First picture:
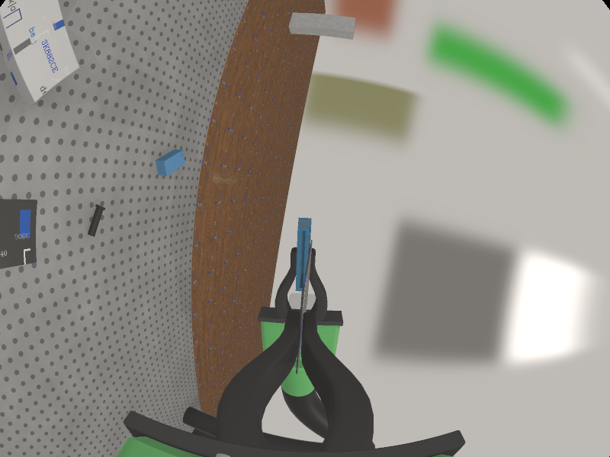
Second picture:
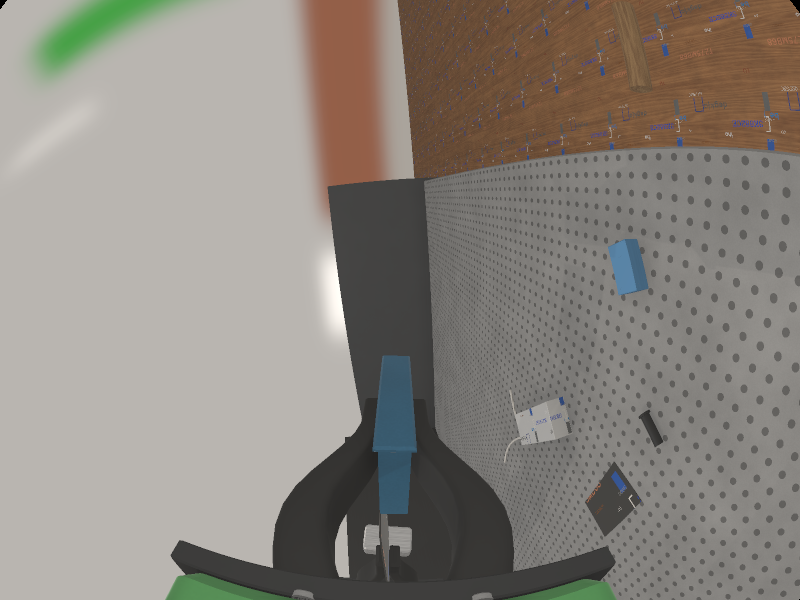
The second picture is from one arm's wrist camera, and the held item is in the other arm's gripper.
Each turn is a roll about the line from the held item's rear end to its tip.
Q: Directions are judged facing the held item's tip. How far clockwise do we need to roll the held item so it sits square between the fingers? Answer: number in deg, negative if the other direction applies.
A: 0.8
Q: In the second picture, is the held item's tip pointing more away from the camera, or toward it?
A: toward
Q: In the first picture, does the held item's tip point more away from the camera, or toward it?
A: away
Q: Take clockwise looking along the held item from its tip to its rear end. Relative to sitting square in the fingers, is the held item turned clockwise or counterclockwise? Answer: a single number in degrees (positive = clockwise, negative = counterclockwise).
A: -0.8
